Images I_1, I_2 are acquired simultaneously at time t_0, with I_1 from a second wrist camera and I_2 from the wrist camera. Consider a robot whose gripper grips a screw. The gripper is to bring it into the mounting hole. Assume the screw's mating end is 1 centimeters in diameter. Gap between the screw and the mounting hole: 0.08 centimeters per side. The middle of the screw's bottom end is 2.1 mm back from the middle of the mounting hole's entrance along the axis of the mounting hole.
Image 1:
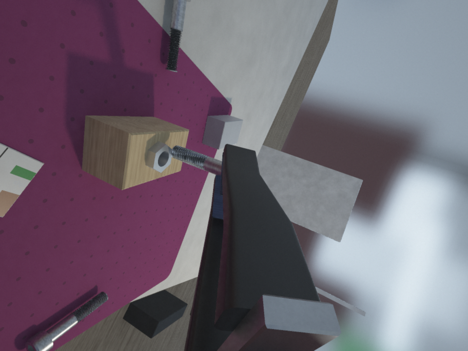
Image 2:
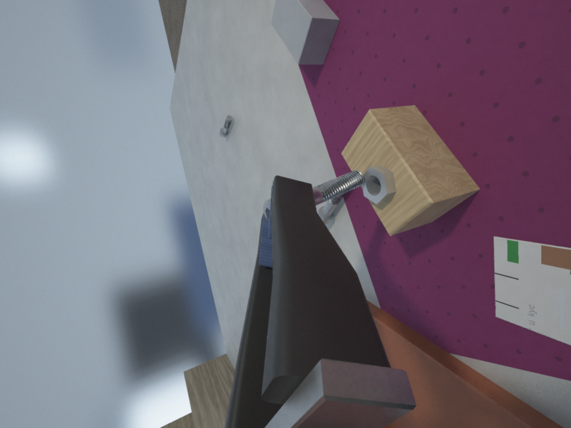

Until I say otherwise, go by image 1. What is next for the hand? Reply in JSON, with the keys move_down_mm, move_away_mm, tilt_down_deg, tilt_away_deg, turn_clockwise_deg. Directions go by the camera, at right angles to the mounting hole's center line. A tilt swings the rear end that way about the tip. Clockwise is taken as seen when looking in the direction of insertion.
{"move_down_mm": 8.0, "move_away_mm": -7.1, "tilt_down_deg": 1, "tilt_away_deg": 9, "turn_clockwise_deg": 0}
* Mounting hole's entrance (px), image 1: (163, 158)
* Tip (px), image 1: (175, 151)
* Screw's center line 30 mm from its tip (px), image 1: (208, 164)
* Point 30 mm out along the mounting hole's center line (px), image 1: (200, 174)
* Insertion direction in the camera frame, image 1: [-0.89, -0.36, 0.29]
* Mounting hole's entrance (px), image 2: (373, 185)
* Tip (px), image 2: (358, 177)
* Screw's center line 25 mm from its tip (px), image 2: (324, 192)
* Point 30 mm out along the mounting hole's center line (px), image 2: (328, 196)
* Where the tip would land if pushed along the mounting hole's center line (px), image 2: (360, 177)
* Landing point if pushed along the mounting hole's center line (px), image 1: (173, 150)
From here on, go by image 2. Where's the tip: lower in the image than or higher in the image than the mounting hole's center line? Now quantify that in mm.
Higher, 6.2 mm
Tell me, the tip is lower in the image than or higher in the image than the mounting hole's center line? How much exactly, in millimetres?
Higher, 6.2 mm
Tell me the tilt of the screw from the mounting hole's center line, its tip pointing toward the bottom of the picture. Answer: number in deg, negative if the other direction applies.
-9
